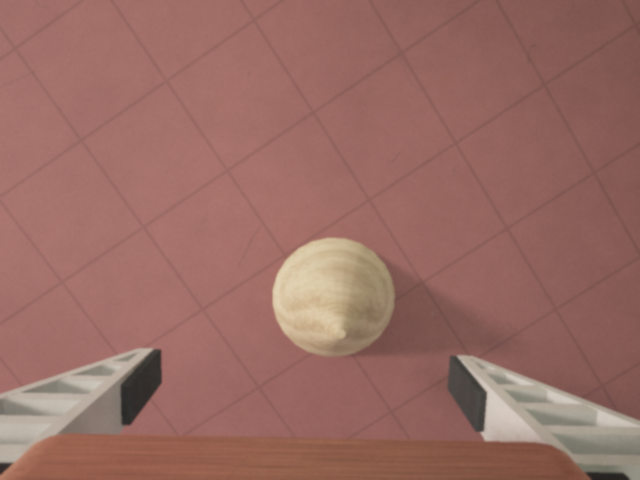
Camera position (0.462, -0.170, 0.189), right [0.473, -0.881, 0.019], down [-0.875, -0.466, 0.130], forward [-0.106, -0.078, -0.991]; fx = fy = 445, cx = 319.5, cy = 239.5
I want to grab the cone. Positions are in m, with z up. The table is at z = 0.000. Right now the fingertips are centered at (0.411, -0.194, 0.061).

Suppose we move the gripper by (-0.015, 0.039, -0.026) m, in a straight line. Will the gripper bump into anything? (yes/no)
yes

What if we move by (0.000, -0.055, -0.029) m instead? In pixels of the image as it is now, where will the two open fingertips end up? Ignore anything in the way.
(322, 399) and (549, 404)

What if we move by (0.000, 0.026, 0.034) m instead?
(3, 377) and (394, 385)
